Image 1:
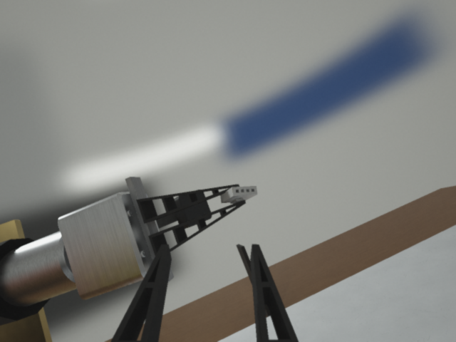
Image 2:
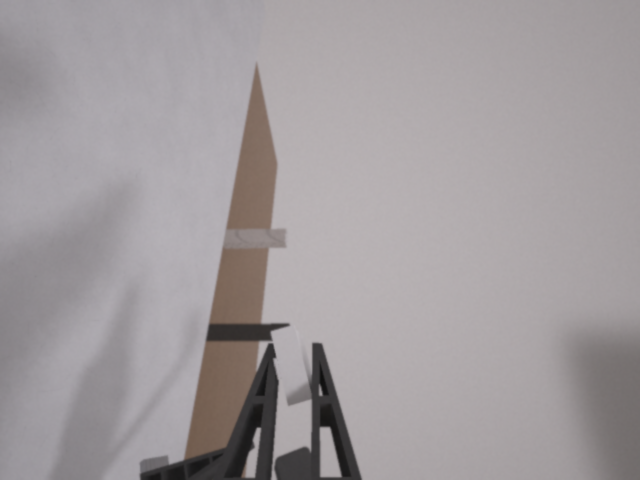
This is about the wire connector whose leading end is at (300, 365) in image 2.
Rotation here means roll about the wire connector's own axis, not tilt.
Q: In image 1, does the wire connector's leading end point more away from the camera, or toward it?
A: Toward
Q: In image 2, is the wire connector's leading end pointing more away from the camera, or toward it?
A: Away
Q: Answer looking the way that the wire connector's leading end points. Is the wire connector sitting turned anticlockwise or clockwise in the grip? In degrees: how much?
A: Anticlockwise, 16°
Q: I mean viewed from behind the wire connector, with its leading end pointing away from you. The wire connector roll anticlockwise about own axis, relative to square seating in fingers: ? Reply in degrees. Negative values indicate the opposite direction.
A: 16
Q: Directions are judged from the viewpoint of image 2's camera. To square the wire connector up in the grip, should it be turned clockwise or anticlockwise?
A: Clockwise
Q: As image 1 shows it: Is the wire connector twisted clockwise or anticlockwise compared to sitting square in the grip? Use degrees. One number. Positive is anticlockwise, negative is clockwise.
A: -16
